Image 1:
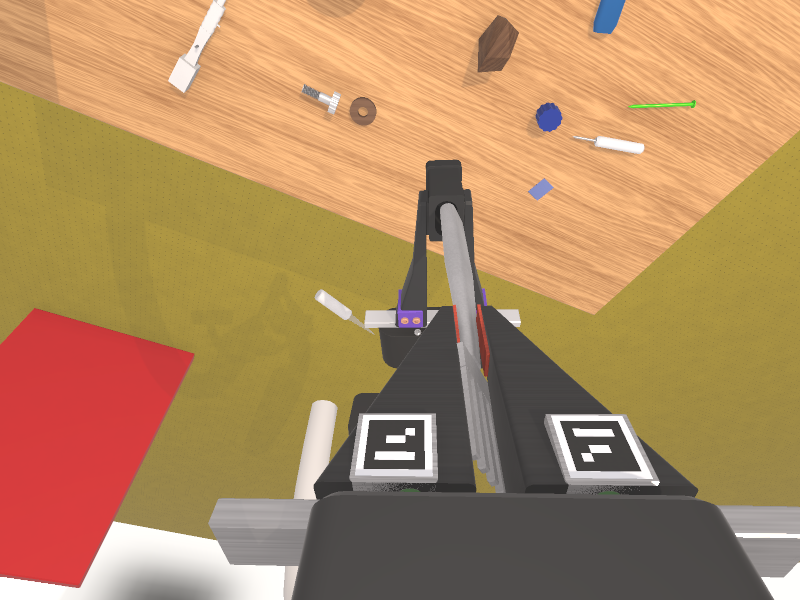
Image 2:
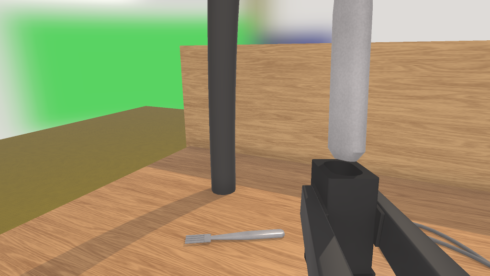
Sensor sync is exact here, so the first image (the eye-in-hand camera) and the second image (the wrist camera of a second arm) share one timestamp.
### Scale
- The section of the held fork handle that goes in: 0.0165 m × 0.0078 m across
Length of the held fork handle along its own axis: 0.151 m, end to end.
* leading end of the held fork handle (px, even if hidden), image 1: (451, 214)
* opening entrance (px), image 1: (446, 219)
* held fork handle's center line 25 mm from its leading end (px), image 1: (454, 235)
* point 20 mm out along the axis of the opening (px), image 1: (447, 238)
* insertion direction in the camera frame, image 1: [0.04, -0.62, 0.79]
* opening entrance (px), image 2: (342, 167)
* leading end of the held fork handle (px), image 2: (345, 159)
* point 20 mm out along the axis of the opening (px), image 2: (345, 115)
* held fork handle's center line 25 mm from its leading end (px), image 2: (348, 95)
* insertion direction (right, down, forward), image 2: [0.00, 0.98, 0.18]
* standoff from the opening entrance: 2 mm
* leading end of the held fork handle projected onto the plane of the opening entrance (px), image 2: (344, 165)
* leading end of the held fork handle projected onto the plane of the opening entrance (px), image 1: (450, 212)

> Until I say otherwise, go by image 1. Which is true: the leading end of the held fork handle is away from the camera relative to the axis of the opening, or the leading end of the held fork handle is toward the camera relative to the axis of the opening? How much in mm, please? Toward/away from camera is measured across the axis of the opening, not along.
3 mm toward

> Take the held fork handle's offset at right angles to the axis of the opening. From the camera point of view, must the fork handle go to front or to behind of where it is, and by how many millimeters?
To behind, 3 mm

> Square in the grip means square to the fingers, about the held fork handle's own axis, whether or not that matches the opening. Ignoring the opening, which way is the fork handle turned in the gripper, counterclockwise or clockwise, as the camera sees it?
It's turned counterclockwise in the gripper.

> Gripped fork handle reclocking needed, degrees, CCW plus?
-27°

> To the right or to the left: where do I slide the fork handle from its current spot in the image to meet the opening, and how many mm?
To the left, 3 mm

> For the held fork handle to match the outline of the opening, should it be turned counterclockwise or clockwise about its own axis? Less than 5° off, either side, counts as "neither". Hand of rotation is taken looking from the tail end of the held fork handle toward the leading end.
clockwise

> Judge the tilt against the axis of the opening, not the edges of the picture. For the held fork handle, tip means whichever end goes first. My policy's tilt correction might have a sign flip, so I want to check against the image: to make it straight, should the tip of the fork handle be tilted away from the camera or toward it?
The tip should be tilted toward the camera.

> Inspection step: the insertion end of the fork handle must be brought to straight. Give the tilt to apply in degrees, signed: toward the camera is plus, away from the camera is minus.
4°

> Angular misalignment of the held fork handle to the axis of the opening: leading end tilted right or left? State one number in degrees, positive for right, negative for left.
-1

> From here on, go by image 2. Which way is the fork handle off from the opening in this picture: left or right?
right

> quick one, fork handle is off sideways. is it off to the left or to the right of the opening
to the right
